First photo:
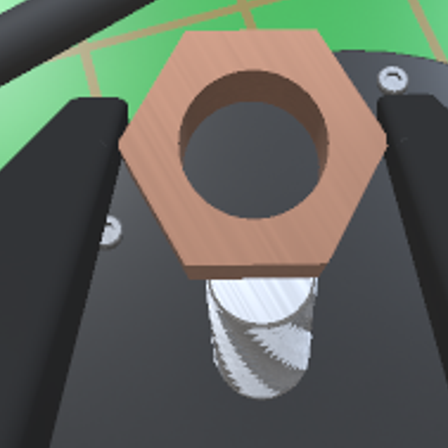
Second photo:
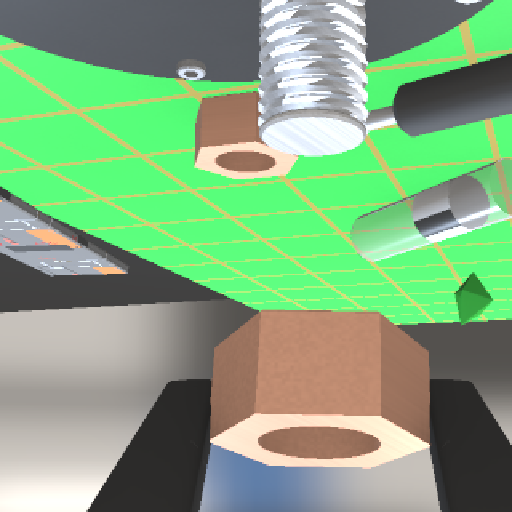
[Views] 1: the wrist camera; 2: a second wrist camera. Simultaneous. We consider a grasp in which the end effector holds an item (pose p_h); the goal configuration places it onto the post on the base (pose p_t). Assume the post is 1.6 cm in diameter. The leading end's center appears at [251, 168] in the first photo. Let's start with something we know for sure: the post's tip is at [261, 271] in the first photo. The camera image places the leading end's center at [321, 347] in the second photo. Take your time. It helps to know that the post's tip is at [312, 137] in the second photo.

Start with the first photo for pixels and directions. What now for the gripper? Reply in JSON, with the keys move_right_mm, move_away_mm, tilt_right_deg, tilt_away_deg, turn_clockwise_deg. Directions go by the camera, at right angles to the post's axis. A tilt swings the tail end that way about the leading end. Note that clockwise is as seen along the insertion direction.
{"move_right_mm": 1.2, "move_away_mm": -1.3, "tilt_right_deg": -1, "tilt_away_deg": 14, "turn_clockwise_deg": 0}
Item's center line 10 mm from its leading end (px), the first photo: [253, 149]
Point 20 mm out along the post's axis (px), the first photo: [261, 213]
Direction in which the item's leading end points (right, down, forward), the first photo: [-0.01, 0.38, 0.92]
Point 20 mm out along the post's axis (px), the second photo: [312, 274]
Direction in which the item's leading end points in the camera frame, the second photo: [0.02, -0.92, 0.40]
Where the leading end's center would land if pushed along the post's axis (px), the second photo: [321, 141]
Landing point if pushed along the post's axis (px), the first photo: [252, 262]

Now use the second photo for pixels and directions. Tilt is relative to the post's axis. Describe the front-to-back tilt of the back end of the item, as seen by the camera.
Leaning toward the camera

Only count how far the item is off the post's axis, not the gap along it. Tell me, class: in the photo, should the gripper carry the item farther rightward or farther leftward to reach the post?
It should carry it farther leftward.

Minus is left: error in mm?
1.2 mm
